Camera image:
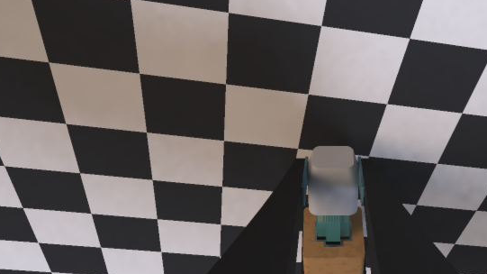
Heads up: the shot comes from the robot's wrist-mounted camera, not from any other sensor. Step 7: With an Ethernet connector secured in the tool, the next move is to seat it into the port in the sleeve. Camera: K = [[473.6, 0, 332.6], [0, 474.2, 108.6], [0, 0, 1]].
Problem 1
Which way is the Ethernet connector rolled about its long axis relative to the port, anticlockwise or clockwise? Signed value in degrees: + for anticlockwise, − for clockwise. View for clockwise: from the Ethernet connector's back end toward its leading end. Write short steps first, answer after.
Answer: Across its leading end, its midline runs from (317,229) to (349,229)
Matched to the port, that would run from (317,230) to (349,229)
So it's rolled about 1° clockwise
So: -1
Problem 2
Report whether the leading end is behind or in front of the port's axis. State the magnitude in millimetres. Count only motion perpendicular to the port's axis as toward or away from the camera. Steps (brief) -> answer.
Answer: Leading end at (333,229), port at (333,231)
Gap along the axis ≈ 2.1 mm
Pushed straight in, it lands at (333,232)
Its miss has a component of 1.9 px toward the viewer
Scale that way ≈ 2.35 px/mm
Offset = 1.9 / 2.35 = 0.8 mm
So: in front, 0.8 mm
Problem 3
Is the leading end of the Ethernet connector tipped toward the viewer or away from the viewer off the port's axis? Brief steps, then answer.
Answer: If it were straight, the Ethernet connector would be seen about 33° from end-on
It's seen about 39° from end-on
Its back end leans 39 - 33 = 6° away from the viewer, so its leading end points toward the viewer
So: toward
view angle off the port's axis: 33°
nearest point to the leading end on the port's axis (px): (333,227)
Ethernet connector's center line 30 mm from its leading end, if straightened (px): (333,177)
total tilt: 6°
